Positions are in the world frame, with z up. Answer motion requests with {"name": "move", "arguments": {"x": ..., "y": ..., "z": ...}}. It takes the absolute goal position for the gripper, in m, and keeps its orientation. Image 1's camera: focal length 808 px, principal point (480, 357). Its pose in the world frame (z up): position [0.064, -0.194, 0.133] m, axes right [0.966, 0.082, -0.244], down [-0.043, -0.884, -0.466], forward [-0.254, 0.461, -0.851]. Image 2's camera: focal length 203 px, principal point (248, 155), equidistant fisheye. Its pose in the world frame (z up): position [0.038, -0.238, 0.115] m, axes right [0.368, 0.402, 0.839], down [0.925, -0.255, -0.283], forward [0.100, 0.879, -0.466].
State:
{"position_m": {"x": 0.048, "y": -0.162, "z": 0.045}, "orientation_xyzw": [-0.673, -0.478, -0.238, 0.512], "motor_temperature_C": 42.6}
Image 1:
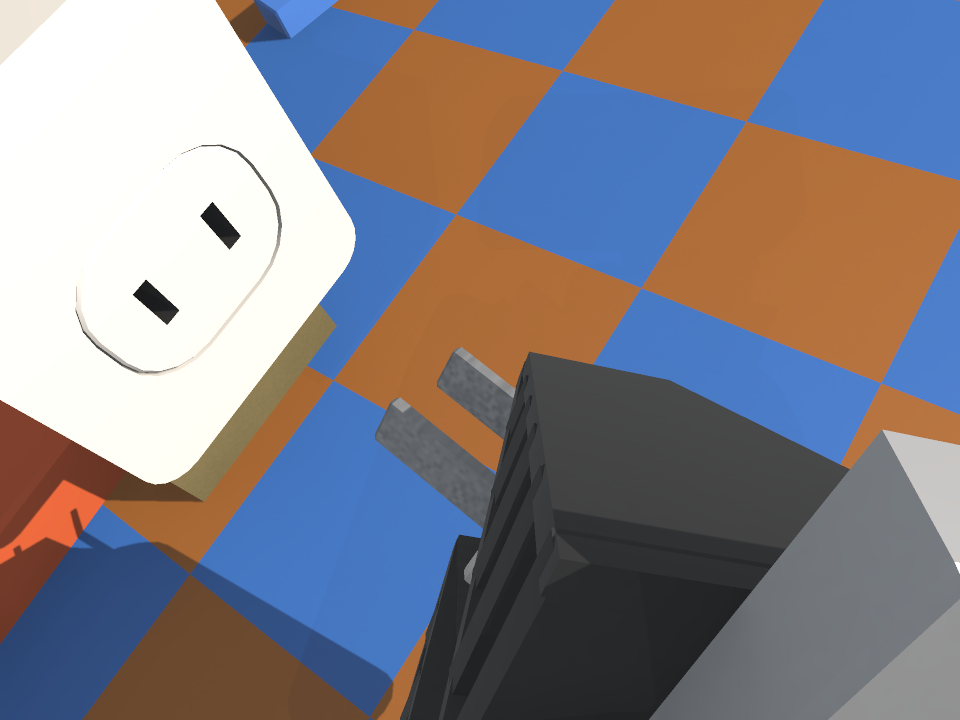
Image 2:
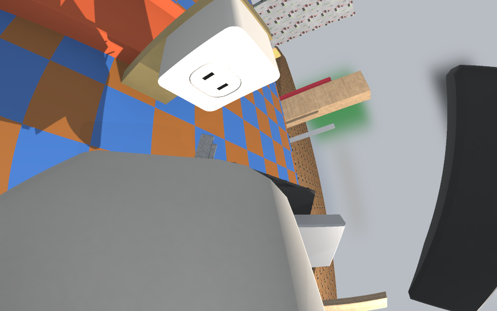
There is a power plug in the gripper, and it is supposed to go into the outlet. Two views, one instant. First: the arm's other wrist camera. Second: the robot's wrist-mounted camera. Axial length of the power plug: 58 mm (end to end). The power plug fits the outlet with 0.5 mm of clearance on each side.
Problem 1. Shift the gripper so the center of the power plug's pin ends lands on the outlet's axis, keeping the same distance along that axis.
{"name": "move", "arguments": {"x": 0.047, "y": -0.163, "z": 0.052}}
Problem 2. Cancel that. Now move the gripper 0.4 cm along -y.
{"name": "move", "arguments": {"x": 0.048, "y": -0.166, "z": 0.045}}
